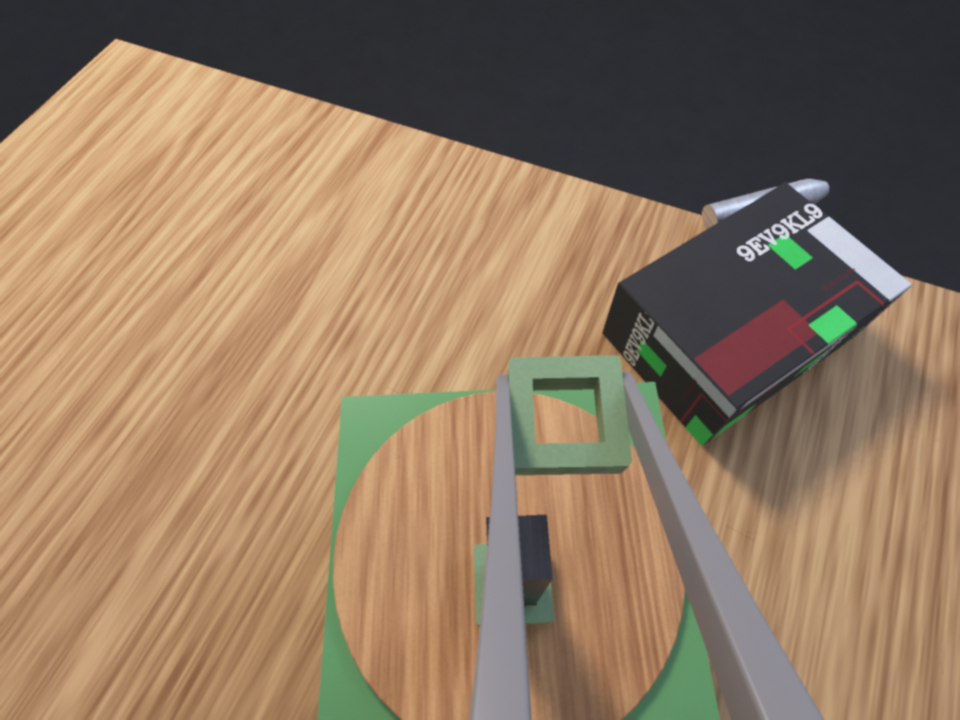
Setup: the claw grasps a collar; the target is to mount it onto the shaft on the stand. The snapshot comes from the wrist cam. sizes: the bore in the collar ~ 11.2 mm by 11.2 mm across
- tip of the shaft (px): [518, 547]
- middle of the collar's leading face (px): [564, 420]
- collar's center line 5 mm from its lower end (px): [567, 411]
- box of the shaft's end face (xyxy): [485, 514, 552, 581]
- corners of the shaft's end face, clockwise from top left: [485, 517], [547, 514], [552, 579], [488, 581]
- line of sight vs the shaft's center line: 9°
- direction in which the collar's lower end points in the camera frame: [0.03, 0.39, 0.92]
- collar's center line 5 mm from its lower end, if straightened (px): [567, 409]
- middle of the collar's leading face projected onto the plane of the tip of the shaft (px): [559, 437]
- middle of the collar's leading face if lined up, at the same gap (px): [520, 538]
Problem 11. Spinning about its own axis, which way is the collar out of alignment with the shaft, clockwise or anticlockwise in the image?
It's out clockwise.
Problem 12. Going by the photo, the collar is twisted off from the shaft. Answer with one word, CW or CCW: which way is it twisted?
CW
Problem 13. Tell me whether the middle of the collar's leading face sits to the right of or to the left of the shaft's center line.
right
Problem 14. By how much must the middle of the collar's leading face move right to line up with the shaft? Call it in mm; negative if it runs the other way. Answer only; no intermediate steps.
-2.5
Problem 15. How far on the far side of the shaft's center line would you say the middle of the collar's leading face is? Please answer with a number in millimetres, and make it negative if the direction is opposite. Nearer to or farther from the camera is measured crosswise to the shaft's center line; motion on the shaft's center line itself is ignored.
21.4
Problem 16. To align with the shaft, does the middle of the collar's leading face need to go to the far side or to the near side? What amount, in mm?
21.4 mm to the near side
